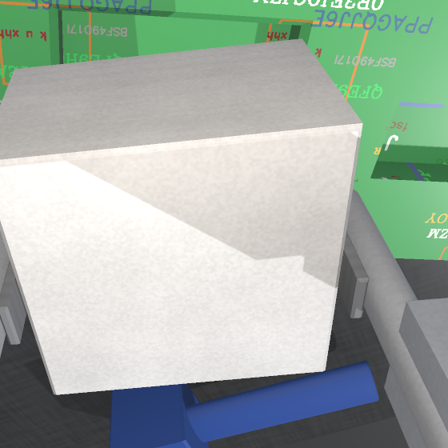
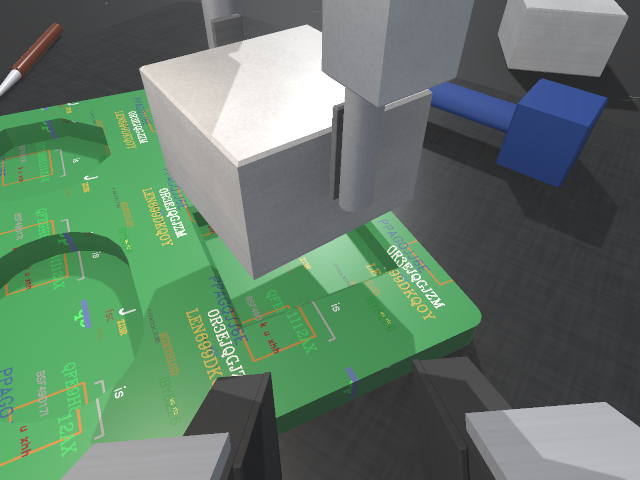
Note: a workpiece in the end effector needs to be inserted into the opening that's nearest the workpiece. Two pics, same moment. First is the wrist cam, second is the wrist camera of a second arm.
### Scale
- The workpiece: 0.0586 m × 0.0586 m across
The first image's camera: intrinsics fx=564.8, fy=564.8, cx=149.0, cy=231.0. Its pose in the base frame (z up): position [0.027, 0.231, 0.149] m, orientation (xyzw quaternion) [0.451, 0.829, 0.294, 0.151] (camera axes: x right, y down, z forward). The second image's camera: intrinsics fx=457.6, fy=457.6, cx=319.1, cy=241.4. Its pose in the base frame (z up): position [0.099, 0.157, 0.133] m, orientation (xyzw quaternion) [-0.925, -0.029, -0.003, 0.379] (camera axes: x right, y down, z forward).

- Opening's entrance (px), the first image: (170, 130)
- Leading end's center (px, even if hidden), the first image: (167, 173)
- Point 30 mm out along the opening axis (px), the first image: (176, 193)
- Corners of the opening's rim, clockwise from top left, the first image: (57, 12), (303, 28), (257, 221), (63, 213)
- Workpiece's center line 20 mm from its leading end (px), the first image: (173, 225)
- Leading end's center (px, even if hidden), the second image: (286, 188)
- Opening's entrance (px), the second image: (290, 235)
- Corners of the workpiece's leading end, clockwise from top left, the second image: (172, 176), (308, 126), (408, 201), (255, 278)
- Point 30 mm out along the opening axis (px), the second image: (288, 170)
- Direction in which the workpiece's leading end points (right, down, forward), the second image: [-0.01, 0.71, 0.71]
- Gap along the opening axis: 24 mm
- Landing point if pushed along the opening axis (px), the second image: (288, 239)
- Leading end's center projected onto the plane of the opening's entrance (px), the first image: (164, 124)

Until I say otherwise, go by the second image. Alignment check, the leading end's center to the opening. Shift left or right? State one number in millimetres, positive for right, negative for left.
1

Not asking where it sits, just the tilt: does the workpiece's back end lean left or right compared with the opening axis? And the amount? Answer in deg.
1° left

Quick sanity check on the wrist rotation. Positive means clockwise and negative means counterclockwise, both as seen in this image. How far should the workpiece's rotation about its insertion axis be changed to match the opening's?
9°

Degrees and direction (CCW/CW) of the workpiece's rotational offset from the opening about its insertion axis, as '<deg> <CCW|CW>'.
9 CCW

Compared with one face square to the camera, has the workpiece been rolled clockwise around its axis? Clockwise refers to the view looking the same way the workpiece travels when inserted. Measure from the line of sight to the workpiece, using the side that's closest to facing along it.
No

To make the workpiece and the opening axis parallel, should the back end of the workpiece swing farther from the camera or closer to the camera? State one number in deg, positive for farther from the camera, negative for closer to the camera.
-1

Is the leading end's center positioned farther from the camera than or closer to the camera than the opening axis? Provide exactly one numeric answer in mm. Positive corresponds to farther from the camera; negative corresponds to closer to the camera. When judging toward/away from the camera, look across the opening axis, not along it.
-2

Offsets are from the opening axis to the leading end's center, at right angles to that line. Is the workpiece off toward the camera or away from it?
toward
